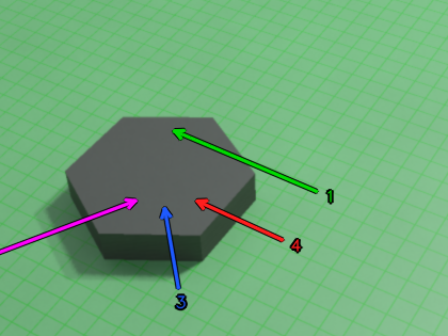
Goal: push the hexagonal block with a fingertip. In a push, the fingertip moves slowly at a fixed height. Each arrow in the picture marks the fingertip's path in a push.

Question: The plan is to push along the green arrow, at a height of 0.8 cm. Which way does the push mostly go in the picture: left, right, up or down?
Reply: left

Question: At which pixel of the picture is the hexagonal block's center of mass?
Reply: (160, 185)

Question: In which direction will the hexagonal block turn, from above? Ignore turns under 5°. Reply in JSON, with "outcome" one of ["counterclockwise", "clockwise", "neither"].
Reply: {"outcome": "counterclockwise"}
